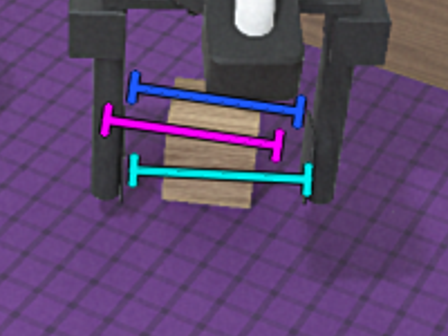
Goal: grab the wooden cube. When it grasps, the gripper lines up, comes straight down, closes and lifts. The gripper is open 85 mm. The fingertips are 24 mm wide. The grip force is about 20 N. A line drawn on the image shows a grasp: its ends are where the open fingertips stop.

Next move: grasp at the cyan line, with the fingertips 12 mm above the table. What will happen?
It's held firmly, and lifts cleanly.
